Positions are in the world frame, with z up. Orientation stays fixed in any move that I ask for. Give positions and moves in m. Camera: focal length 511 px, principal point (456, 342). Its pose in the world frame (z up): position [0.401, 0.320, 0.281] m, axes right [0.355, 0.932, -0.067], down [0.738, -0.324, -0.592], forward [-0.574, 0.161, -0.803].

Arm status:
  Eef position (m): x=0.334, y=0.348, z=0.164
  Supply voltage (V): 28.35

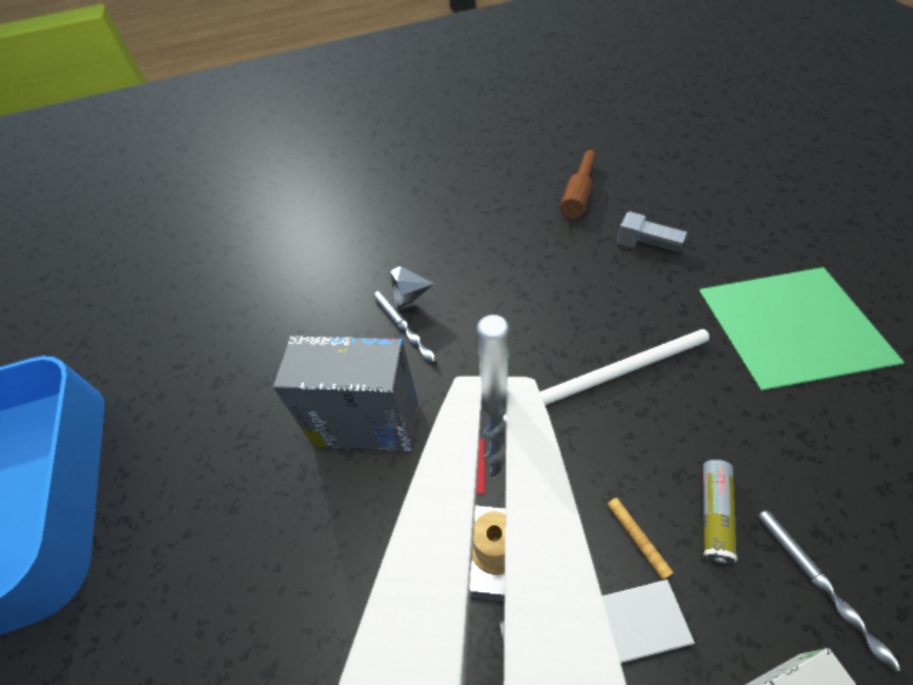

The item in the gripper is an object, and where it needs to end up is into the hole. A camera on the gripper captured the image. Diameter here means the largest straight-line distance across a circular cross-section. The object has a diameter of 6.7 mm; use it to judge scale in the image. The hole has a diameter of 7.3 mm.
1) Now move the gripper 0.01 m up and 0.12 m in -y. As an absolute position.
x=0.334, y=0.228, z=0.174
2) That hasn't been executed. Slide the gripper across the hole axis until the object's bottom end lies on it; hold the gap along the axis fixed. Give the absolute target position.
x=0.334, y=0.347, z=0.164
